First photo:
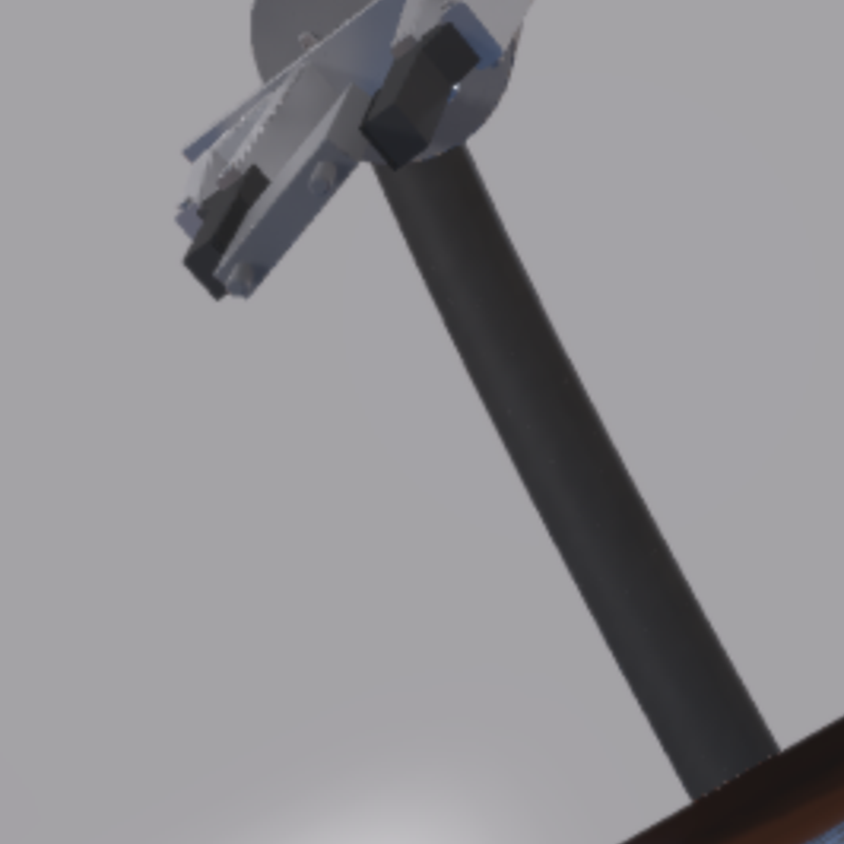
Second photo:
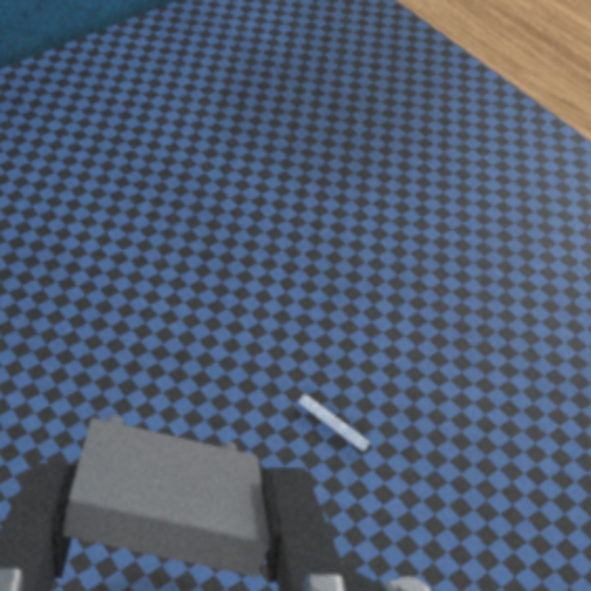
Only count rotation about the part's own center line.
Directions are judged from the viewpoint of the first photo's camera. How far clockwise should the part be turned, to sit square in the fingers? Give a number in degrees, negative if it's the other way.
13
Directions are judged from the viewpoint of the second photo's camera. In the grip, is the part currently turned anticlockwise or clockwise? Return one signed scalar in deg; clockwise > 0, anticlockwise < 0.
13
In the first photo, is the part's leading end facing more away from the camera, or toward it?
toward
